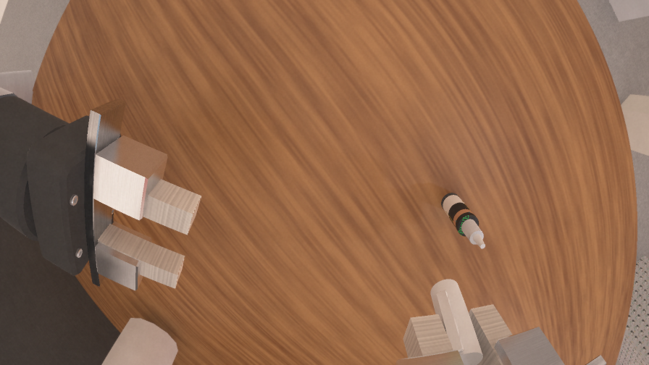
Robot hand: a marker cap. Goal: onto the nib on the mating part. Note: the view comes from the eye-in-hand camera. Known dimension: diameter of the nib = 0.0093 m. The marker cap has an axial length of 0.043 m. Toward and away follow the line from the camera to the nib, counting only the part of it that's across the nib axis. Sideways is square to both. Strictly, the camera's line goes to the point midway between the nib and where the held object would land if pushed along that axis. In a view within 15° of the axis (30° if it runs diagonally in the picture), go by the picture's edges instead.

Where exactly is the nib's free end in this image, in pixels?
(482, 246)
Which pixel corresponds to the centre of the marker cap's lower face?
(444, 289)
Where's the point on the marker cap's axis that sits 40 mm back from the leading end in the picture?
(463, 356)
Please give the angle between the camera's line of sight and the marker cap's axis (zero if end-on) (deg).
47 deg
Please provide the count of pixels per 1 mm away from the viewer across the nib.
1.5
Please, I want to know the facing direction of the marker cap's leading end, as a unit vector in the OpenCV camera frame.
[0.14, -0.35, 0.93]
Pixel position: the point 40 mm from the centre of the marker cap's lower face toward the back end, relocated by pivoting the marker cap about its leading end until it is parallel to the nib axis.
(464, 352)
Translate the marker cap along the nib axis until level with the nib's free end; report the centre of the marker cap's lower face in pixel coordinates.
(440, 277)
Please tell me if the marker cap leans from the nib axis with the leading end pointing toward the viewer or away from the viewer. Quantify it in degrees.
Toward, 4 deg
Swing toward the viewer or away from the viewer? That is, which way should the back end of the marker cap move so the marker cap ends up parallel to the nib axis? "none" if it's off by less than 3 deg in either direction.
Toward
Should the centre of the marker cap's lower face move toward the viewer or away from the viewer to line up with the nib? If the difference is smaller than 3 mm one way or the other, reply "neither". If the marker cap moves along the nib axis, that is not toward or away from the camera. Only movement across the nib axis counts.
Toward
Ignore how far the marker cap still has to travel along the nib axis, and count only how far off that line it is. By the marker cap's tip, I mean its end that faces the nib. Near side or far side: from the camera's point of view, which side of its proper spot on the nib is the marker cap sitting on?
Far side
